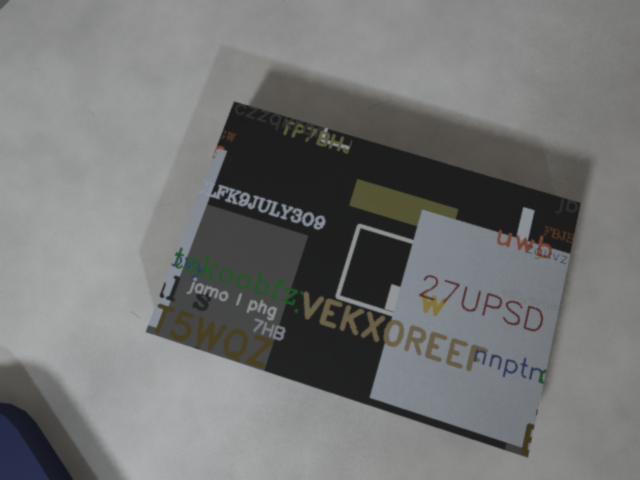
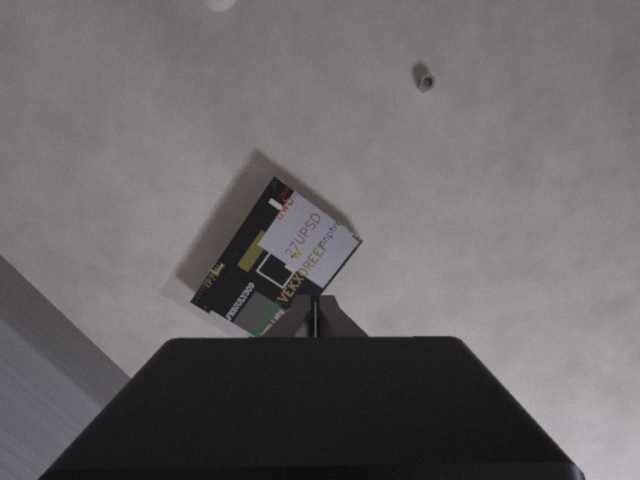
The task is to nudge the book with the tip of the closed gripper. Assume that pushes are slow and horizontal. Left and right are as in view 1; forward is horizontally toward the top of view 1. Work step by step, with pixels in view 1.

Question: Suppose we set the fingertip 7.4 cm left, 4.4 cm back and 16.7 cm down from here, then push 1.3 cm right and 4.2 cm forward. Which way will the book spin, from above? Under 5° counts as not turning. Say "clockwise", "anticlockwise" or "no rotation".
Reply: Center of mass: (367, 268)
Path: (322, 429) to (348, 343)
Looking along the push, its line passes 0.1 cm right of the center of mass.
That leaves almost no lever to turn it.
Answer: no rotation
